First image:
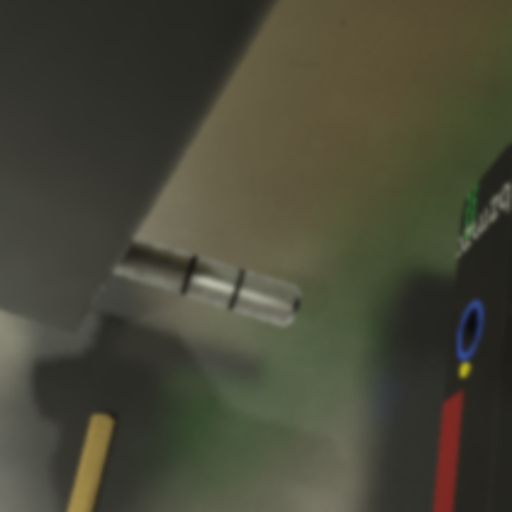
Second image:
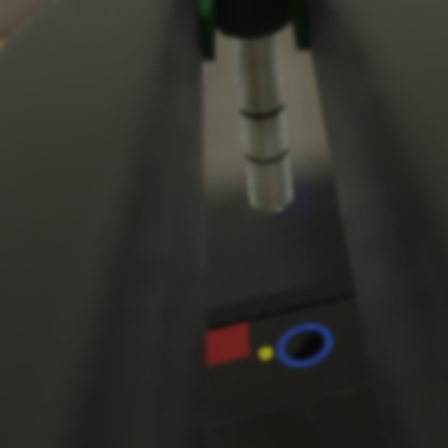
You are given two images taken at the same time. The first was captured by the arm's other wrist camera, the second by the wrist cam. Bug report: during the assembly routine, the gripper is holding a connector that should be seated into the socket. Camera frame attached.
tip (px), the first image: (296, 308)
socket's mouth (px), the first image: (470, 330)
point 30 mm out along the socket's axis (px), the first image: (262, 294)
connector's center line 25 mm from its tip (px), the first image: (139, 259)
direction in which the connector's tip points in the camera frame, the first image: [0.95, 0.31, -0.10]
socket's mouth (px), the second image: (304, 345)
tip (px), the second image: (271, 203)
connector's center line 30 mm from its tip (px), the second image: (253, 23)
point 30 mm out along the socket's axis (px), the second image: (264, 183)
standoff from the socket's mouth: 24 mm
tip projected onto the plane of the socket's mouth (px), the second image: (303, 330)
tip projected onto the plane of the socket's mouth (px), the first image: (461, 337)
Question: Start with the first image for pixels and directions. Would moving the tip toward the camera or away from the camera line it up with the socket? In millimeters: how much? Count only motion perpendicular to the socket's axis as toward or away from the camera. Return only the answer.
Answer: toward, 3 mm
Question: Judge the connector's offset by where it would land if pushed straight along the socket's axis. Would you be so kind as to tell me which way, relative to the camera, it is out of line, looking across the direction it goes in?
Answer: Away from the camera
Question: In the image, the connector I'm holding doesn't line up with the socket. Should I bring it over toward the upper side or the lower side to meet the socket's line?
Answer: upper
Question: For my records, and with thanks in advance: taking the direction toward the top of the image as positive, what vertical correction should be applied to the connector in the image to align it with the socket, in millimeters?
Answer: +1 mm
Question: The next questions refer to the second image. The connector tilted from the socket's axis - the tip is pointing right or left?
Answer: left
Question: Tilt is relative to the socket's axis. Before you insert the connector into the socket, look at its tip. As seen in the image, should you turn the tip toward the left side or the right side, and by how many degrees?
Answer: The right side, 7 degrees
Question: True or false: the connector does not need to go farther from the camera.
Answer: True
